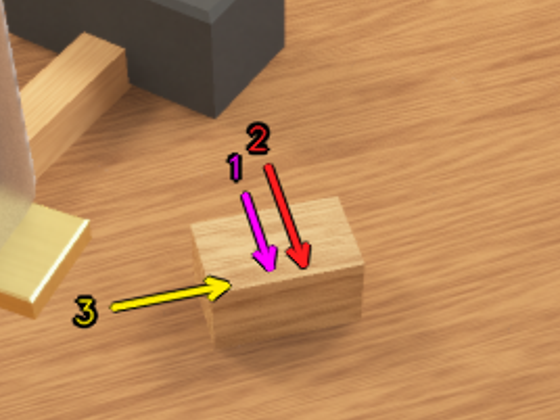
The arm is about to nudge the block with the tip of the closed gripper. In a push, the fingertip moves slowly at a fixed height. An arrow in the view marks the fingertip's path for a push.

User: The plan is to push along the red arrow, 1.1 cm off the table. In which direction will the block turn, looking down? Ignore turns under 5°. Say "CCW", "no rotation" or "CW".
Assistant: CW
